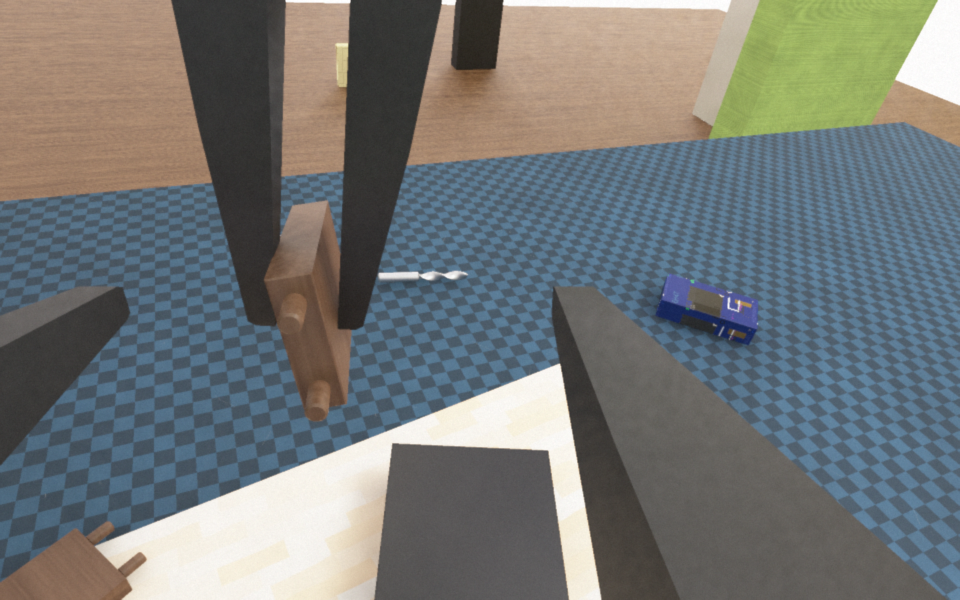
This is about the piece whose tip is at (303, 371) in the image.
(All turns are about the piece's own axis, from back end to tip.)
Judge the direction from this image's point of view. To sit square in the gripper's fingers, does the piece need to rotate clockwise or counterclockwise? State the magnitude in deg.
Clockwise, 14°
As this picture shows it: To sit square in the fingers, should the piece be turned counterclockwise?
No
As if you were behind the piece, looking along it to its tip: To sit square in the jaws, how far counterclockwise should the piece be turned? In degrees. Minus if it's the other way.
14
